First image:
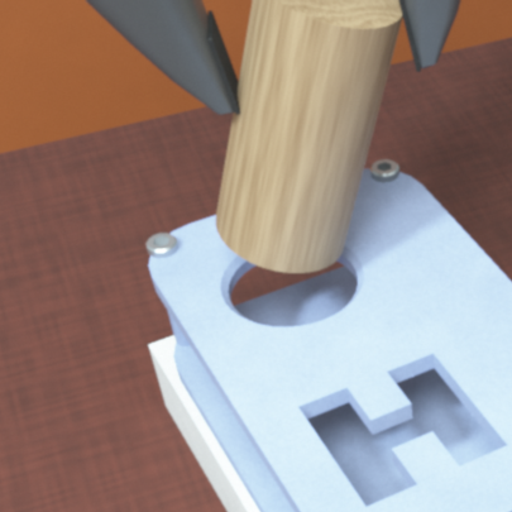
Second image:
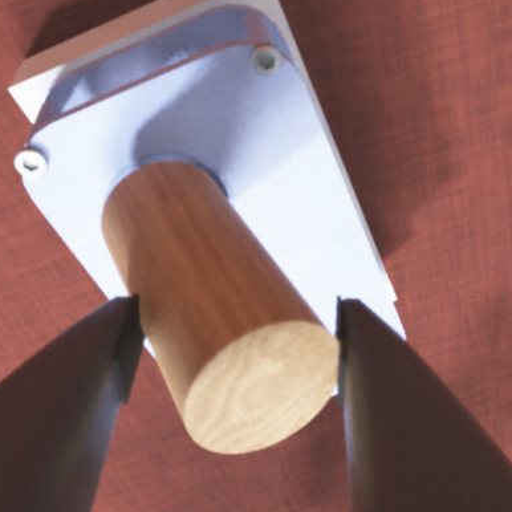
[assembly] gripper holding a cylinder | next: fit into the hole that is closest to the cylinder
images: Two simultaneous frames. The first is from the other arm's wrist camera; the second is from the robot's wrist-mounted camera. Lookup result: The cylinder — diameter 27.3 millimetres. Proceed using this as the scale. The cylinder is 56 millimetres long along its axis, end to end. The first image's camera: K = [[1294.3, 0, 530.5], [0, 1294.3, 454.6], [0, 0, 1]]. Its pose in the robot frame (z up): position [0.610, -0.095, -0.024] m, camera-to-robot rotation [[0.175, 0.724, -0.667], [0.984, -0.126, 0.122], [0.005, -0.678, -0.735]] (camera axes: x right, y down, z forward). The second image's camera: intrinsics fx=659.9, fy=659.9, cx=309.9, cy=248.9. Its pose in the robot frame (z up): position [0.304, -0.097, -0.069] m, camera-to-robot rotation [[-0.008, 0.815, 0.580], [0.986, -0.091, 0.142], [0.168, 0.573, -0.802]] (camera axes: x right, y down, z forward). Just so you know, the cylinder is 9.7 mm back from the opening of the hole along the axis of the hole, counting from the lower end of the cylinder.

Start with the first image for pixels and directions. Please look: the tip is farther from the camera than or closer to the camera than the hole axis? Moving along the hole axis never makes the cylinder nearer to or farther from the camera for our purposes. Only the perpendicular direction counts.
Farther
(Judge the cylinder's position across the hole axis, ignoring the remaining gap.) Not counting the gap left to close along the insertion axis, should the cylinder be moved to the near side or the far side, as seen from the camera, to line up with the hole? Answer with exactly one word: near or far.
near
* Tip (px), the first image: (280, 231)
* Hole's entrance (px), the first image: (292, 279)
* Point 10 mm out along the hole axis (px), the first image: (286, 242)
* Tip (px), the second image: (163, 217)
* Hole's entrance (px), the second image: (170, 210)
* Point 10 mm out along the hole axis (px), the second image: (170, 234)
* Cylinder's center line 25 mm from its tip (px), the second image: (201, 280)
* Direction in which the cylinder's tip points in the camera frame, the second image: [-0.45, -0.52, 0.72]
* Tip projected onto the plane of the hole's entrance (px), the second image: (164, 195)
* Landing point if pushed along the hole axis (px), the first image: (286, 267)
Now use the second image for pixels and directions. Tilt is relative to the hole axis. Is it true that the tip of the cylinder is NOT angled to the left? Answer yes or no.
no
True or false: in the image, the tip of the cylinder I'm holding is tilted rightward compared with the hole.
False
